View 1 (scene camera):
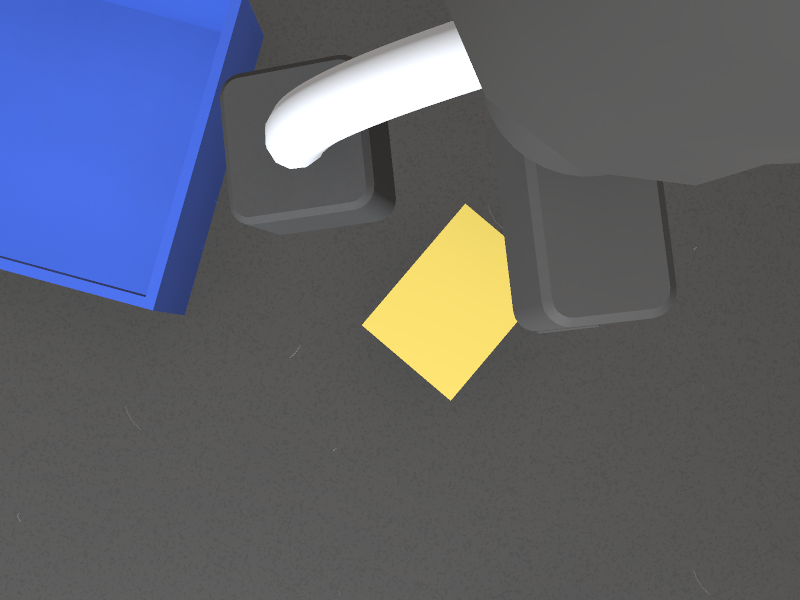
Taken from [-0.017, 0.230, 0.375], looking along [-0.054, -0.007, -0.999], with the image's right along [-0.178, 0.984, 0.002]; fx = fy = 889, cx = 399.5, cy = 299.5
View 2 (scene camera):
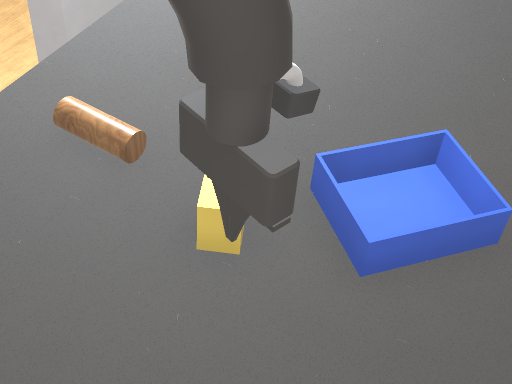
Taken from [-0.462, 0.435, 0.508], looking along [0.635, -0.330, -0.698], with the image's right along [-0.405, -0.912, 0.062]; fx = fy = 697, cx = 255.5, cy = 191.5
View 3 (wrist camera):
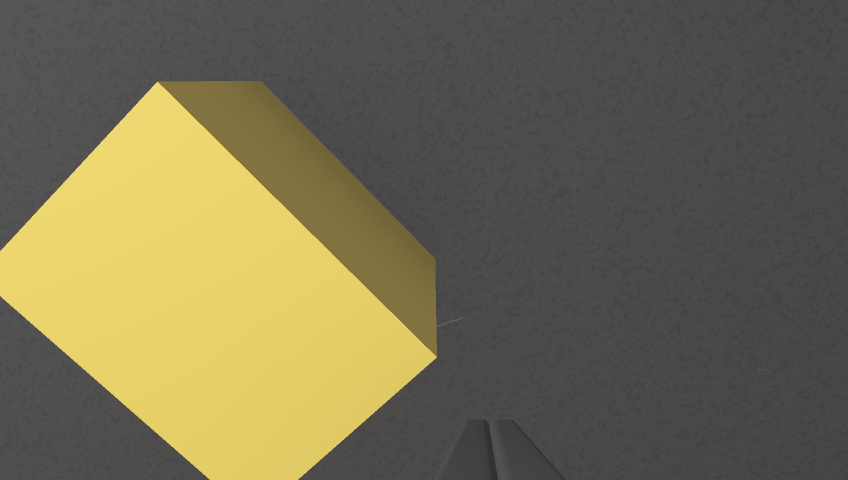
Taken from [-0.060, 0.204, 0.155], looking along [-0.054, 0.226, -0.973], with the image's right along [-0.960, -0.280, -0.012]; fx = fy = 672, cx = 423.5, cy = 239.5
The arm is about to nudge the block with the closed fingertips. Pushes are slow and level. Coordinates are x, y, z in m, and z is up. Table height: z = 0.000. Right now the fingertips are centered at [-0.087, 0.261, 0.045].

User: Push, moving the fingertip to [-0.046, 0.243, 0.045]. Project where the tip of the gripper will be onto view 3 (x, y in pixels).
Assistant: [288, 278]

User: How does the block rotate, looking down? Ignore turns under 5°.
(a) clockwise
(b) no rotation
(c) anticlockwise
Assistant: c

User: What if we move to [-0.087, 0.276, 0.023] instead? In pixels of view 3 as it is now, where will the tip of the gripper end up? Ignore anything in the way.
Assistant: [459, 441]

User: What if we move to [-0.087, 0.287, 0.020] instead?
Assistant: [444, 474]

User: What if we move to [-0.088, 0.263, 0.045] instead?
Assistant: [491, 444]

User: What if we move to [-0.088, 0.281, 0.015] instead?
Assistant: [455, 442]
